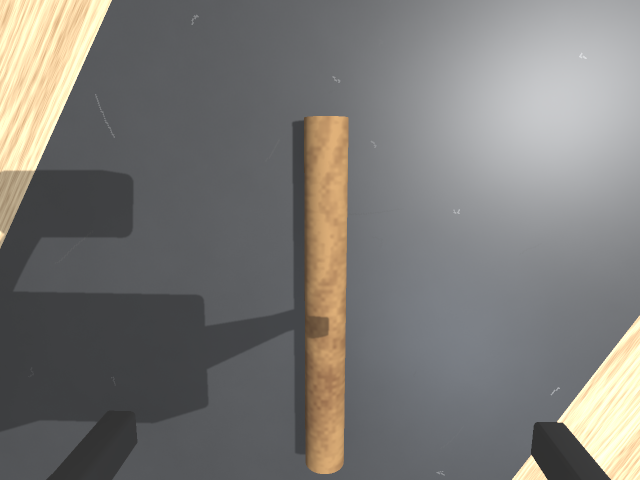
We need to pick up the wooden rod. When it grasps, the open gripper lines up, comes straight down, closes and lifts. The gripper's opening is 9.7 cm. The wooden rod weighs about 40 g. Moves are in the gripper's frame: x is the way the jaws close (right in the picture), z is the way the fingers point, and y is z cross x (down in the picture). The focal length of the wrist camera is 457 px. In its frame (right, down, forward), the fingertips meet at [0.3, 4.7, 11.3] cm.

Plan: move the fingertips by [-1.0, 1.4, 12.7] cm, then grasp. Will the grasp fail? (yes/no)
no

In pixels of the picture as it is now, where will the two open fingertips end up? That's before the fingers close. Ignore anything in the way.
[221, 308] and [406, 312]

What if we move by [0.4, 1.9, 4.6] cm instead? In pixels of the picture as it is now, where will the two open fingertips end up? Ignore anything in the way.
[207, 400] and [482, 406]

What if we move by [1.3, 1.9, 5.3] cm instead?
[236, 388] and [501, 394]

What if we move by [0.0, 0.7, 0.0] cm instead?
[139, 452] and [528, 463]

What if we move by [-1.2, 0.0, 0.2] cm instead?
[94, 421] and [480, 432]

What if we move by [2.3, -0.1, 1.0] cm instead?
[235, 402] and [603, 412]
